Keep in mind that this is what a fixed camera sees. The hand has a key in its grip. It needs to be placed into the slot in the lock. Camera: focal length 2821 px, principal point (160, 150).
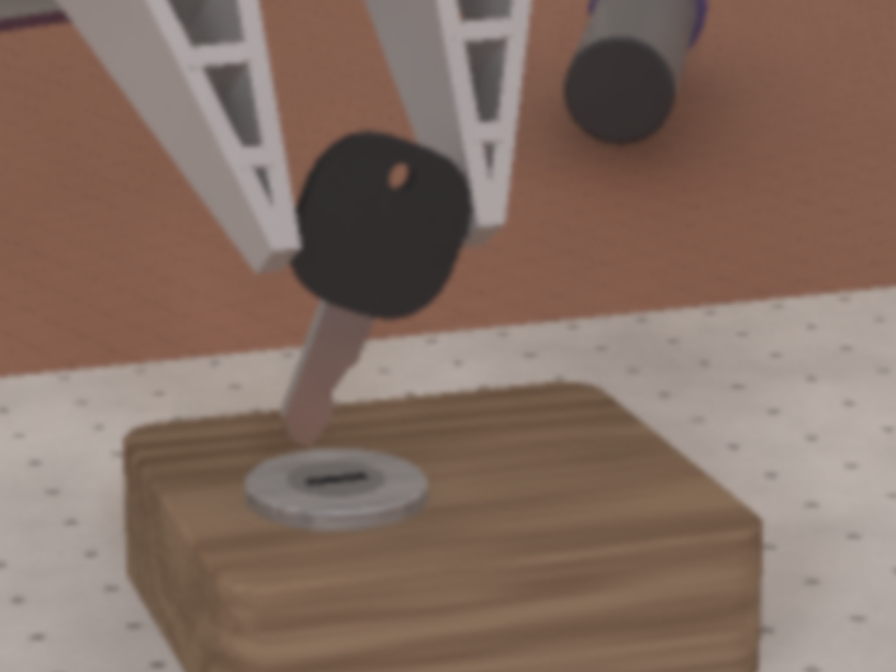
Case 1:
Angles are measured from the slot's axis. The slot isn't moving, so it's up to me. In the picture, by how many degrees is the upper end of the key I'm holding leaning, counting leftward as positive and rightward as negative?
-21°
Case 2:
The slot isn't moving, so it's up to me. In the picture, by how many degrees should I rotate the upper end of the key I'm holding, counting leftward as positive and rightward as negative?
21°
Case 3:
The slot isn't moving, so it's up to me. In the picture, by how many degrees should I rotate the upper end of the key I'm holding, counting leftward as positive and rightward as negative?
21°
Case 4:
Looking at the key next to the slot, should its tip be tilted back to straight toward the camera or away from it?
Its tip should be tilted back away from the camera.
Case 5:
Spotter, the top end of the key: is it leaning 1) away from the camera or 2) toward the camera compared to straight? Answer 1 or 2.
1
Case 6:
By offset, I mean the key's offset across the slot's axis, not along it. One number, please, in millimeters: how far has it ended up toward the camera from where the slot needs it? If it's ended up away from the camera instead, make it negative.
+6.5 mm
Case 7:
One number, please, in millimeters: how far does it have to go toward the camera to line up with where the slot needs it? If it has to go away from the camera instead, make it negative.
-6.5 mm
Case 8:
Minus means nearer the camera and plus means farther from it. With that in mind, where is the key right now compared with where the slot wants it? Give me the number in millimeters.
-6.5 mm
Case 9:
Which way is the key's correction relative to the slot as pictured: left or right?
Right
